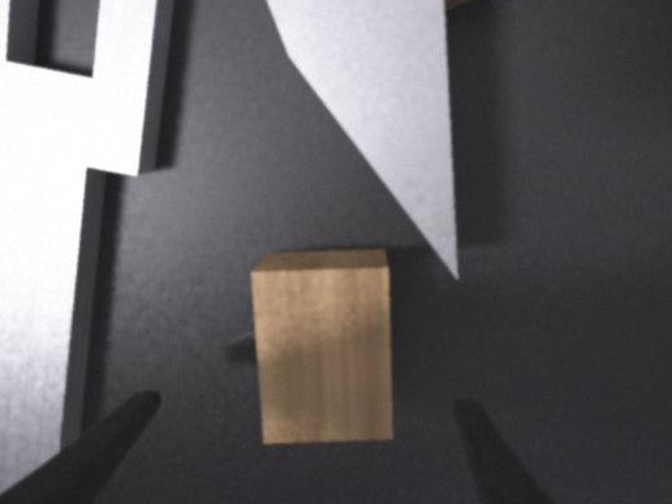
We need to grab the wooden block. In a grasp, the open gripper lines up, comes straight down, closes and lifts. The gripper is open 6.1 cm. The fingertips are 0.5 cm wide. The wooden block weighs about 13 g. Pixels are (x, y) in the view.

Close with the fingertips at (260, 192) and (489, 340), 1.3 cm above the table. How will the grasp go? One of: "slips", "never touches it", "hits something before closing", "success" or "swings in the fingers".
slips
